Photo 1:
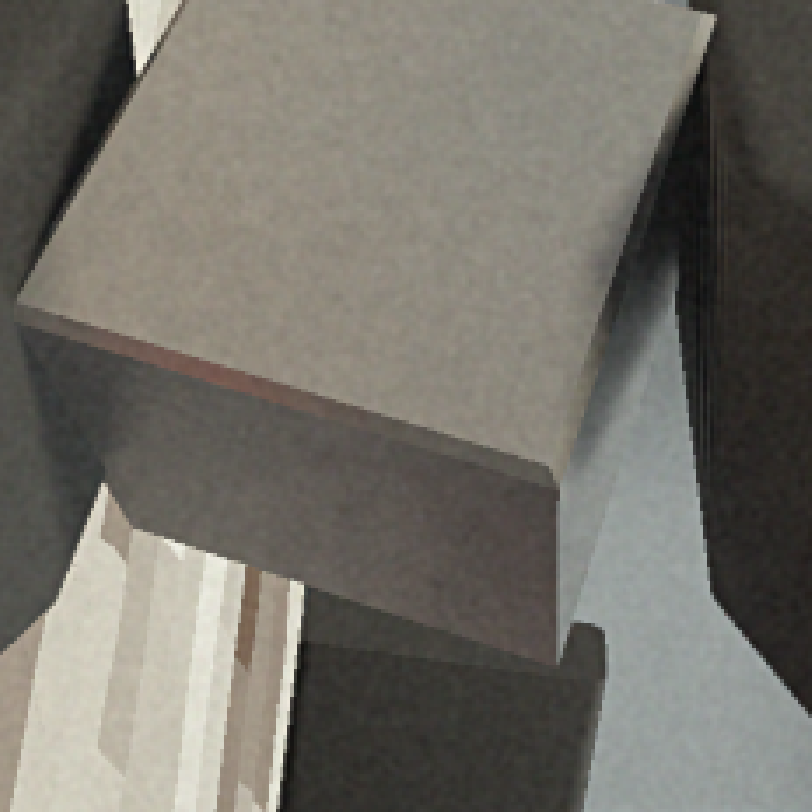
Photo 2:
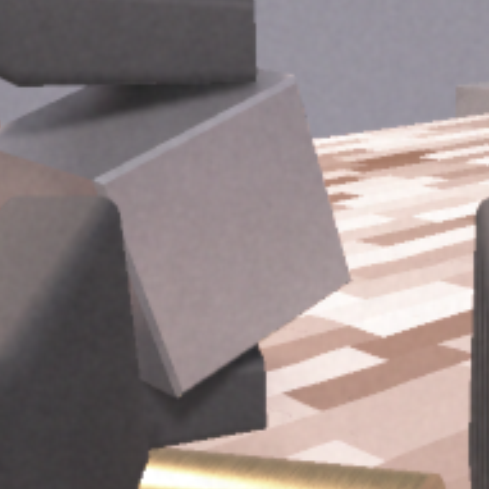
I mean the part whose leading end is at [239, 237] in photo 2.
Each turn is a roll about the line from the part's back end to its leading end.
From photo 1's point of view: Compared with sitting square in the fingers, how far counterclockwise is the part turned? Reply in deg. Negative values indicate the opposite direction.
-17.8
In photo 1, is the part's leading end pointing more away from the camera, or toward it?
away
